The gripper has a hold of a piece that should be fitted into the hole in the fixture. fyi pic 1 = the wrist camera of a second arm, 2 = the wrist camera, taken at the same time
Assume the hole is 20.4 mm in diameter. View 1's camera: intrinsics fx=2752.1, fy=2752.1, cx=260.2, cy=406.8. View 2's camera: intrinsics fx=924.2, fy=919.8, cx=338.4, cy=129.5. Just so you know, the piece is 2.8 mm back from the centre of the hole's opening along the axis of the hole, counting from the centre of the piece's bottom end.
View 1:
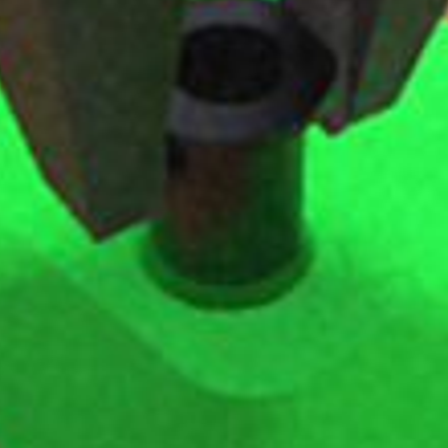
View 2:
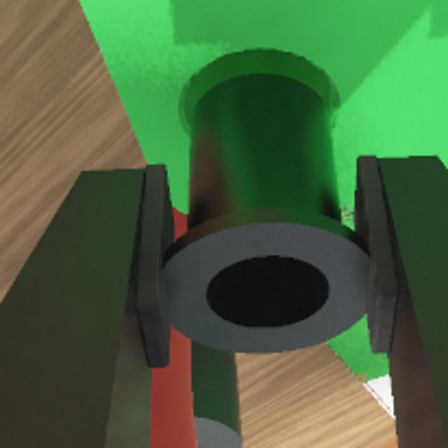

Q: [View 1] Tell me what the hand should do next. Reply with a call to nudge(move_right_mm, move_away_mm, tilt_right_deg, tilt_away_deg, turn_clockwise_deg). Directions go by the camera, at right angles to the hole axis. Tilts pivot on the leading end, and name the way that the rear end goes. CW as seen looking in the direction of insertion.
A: nudge(-0.1, 0.1, 0, 0, 0)
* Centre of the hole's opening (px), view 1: x=226, y=245
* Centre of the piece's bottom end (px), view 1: x=227, y=230
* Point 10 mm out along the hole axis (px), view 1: x=226, y=187
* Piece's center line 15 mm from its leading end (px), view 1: x=227, y=141
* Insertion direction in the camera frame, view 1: [-0.01, 0.64, 0.77]
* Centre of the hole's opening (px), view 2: x=259, y=110
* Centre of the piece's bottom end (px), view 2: x=260, y=125
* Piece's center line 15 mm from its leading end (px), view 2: x=264, y=210
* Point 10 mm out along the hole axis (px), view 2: x=262, y=163
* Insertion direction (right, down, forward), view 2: [-0.09, -0.70, 0.71]
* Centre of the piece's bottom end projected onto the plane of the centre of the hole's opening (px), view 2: x=260, y=111
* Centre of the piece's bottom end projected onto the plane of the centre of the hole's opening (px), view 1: x=227, y=246
